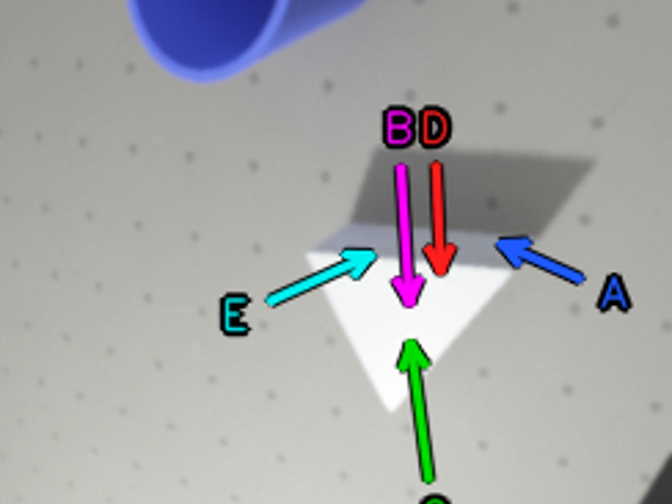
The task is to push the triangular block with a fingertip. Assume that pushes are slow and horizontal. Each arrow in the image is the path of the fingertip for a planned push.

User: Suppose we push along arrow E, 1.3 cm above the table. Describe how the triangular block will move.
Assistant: It slides, and turns clockwise by about 25° (seen from above).
